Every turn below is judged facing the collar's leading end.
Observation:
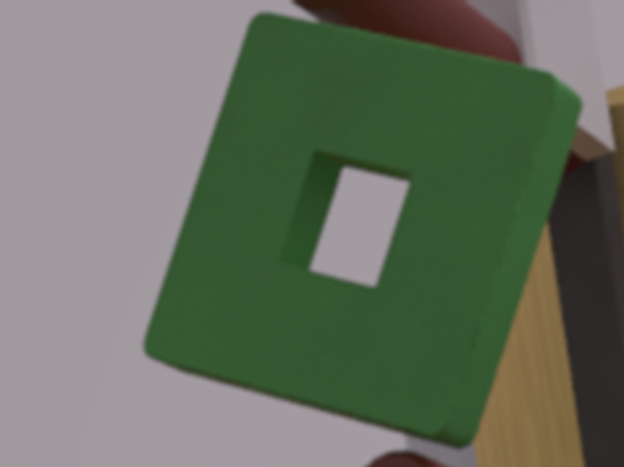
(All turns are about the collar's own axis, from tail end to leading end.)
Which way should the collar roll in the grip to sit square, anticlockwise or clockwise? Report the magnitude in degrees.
29° anticlockwise
